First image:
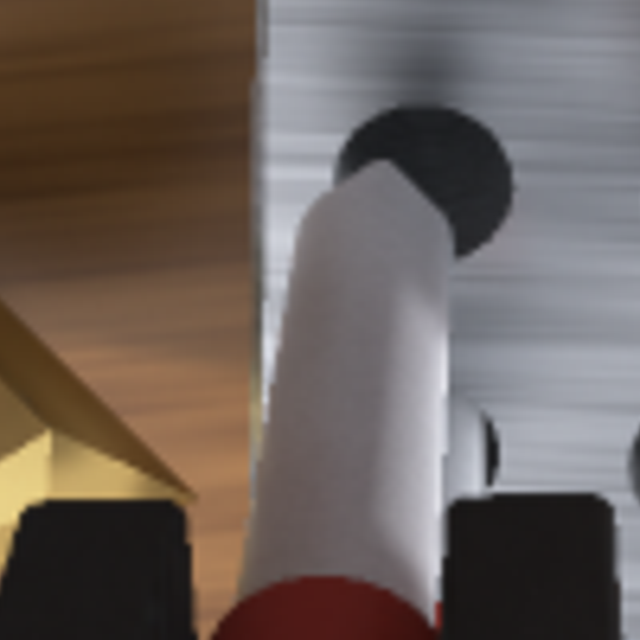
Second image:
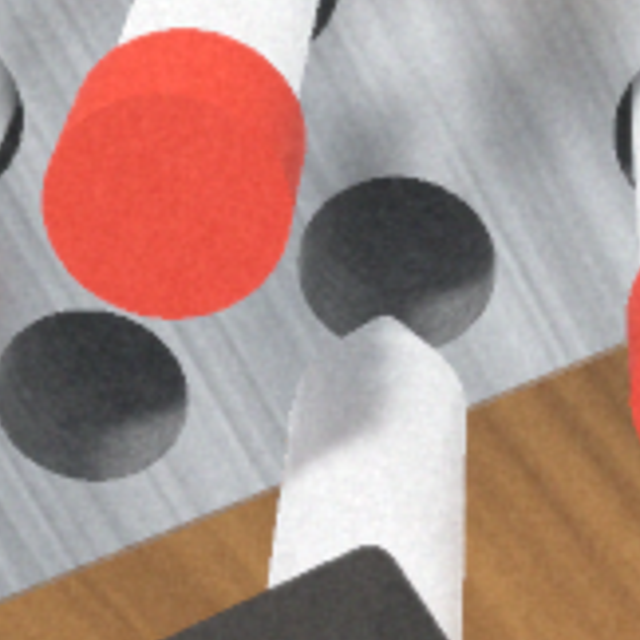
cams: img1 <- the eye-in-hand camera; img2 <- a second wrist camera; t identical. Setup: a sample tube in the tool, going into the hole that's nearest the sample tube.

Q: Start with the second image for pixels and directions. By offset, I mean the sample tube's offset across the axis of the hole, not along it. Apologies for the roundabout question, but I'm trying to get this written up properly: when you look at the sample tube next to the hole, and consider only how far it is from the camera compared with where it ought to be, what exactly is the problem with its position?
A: It's too far from the camera
